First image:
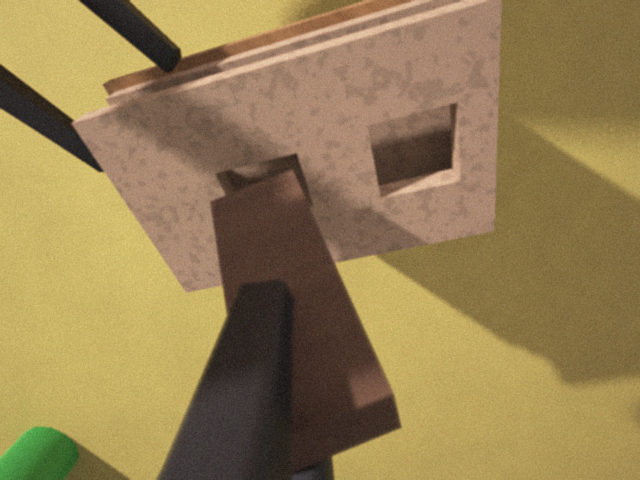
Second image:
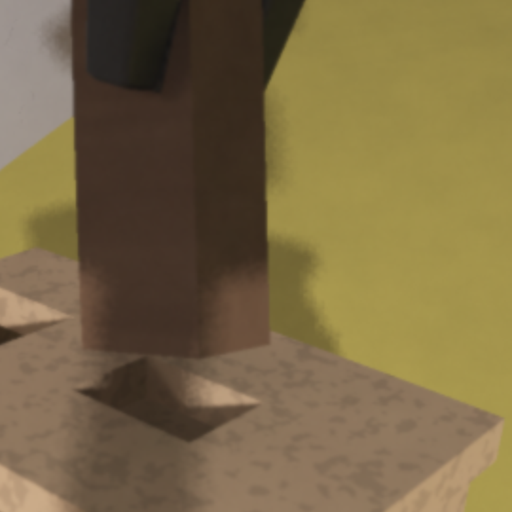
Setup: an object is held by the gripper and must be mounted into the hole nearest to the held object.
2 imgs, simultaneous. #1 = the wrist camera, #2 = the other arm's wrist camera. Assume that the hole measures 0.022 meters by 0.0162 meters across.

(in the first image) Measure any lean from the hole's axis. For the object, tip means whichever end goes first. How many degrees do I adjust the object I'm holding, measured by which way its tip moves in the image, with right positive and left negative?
17°

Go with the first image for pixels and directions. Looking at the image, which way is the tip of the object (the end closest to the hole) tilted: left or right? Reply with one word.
left

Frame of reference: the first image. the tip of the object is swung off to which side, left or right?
left

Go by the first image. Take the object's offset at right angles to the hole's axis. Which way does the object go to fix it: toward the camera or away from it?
Toward the camera, 1 mm.

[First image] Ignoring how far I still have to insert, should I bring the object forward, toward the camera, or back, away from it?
I should bring it forward.

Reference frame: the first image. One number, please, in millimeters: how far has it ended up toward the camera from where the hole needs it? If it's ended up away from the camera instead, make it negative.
-1 mm
